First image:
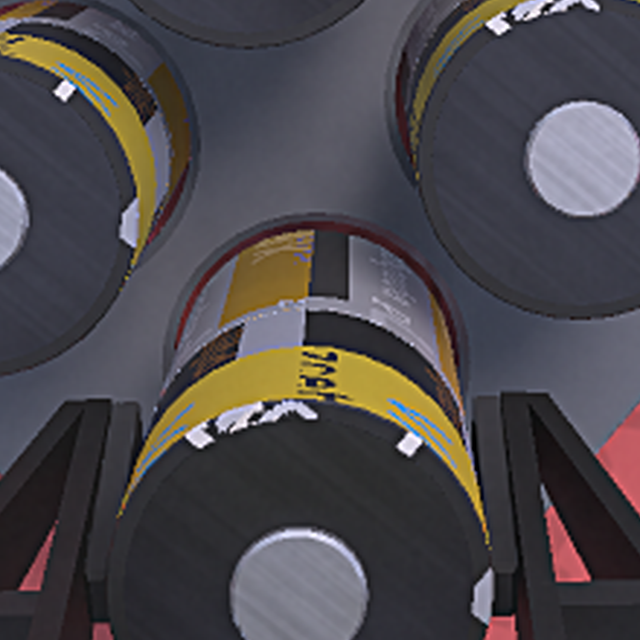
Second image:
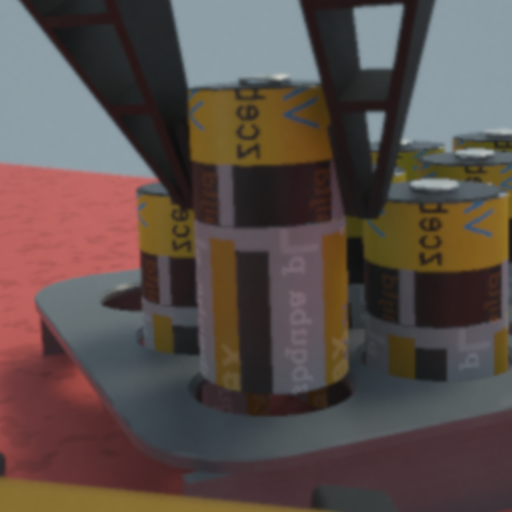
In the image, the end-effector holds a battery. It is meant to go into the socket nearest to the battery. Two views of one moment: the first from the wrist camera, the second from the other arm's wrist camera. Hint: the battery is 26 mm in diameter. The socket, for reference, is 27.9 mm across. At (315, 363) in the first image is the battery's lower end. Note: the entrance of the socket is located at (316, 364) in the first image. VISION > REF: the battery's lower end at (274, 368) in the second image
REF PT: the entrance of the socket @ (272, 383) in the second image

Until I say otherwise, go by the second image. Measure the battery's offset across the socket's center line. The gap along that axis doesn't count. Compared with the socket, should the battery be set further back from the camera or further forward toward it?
Further forward
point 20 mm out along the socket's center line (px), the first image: (310, 435)
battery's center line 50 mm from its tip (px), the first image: (299, 590)
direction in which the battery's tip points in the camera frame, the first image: [-0.01, -0.07, 1.00]
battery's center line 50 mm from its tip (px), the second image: (264, 83)
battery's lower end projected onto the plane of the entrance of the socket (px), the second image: (274, 381)
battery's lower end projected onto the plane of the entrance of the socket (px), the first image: (316, 355)
